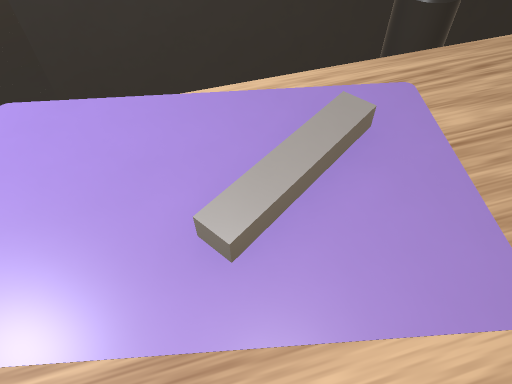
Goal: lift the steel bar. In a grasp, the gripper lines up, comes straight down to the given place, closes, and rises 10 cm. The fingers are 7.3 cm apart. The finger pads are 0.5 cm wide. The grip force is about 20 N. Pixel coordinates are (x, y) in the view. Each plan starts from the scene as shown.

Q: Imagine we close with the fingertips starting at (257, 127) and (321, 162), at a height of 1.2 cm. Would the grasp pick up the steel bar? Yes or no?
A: No

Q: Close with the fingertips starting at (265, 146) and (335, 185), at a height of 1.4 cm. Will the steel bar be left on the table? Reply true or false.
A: false

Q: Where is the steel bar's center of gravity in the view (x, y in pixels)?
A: (295, 164)
